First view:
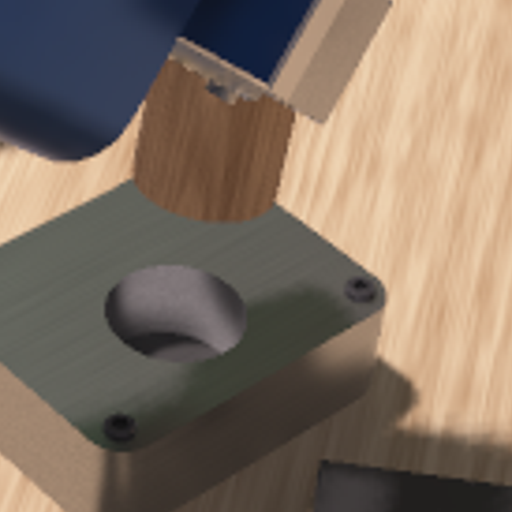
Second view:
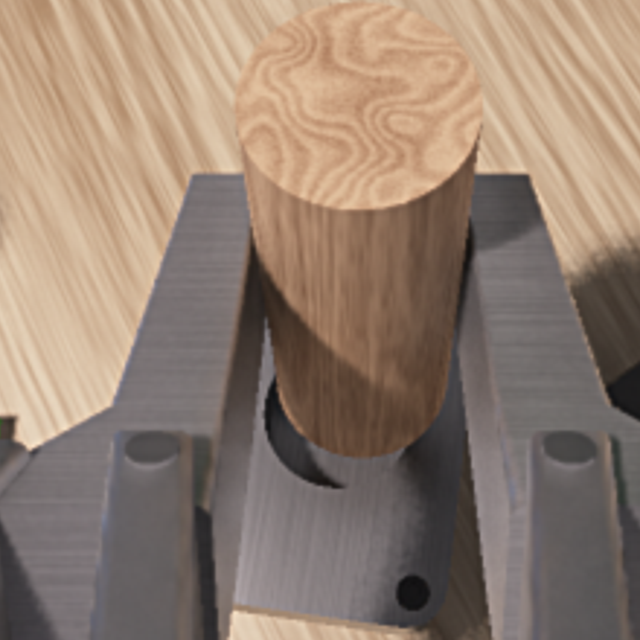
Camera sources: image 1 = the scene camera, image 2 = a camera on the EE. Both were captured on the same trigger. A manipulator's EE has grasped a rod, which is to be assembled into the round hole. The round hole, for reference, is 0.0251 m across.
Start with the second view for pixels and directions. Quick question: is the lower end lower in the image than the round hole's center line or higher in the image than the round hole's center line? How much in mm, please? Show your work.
Lower end at (362, 376), round hole at (338, 412)
Gap along the axis ≈ 33.1 mm
Pushed straight in, it lands at (362, 422)
Its miss has a component of 9.8 px toward the bottom of the picture
Scale that way ≈ 5.95 px/mm
Offset = 9.8 / 5.95 = 1.6 mm
=> Lower, 1.6 mm
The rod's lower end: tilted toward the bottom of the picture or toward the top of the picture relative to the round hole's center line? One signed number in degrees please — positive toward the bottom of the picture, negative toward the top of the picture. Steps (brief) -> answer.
Lower end at (362, 376)
50 mm back along its center line: (360, 209)
If it were straight, that would be at (362, 270)
The difference has a component of 62.9 px toward the top of the picture
At about 8.5 px/mm, that's 62.9 / 8.5 = 7.4 mm
Its top leans asin(7.4 / 50) = 9° that way, so its lower end points toward the bottom of the picture
=> 9
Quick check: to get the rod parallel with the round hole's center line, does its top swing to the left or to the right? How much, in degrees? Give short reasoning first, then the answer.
Lower end at (362, 376)
50 mm back along its center line: (360, 209)
If it were straight, that would be at (362, 270)
The difference has a component of 2.6 px to the left
At about 8.98 px/mm, that's 2.6 / 8.98 = 0.3 mm
Its top leans asin(0.3 / 50) = 0° that way
=> 0 degrees
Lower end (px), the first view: (204, 181)
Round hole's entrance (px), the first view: (176, 312)
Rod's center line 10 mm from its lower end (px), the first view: (215, 130)
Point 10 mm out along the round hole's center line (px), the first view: (180, 270)
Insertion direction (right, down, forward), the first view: [-0.06, 0.76, 0.64]
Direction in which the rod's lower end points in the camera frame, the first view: [-0.15, 0.82, 0.55]
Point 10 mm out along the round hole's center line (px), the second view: (337, 399)
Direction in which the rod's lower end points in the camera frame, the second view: [0.01, 0.50, 0.86]
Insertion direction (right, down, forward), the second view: [0.00, 0.37, 0.93]
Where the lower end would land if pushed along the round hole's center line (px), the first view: (187, 328)
